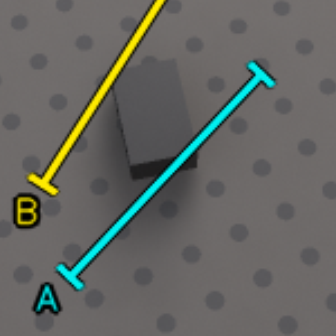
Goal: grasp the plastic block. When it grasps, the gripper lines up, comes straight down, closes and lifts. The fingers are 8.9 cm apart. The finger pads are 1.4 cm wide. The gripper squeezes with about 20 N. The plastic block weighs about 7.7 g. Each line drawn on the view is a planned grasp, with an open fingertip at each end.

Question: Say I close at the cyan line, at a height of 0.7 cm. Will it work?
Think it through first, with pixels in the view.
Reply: Open fingertips: (70, 277) and (261, 74)
Way in: clear.
The fingers overlap it by 0.5 cm from their tips.
They meet a corner or a slope.
That's too steep for friction to hold.
Answer: No
